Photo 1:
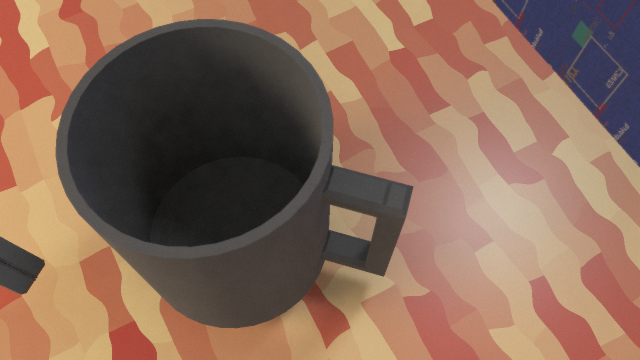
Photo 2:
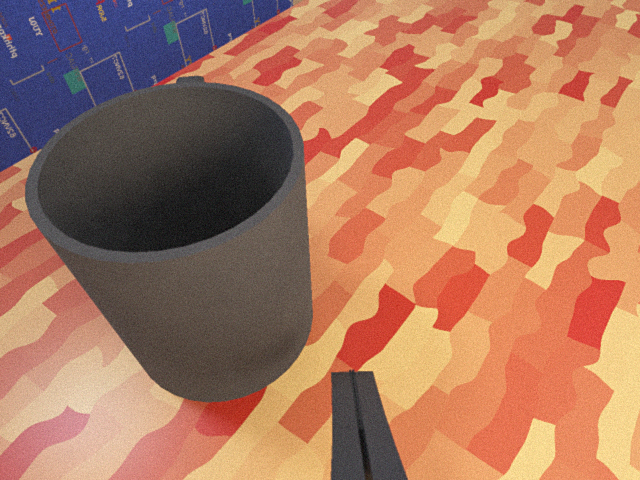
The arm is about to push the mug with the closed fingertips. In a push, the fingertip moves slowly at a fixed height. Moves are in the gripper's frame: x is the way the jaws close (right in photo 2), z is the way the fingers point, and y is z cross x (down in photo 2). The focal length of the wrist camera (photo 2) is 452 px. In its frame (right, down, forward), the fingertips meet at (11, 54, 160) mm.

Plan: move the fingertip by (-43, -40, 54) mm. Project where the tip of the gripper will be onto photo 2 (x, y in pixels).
(247, 247)

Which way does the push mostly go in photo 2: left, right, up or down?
up

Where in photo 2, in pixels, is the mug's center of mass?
(207, 251)

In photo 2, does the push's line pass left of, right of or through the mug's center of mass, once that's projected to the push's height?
Right of it

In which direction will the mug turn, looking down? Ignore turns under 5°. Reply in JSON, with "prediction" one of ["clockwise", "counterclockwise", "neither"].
{"prediction": "counterclockwise"}
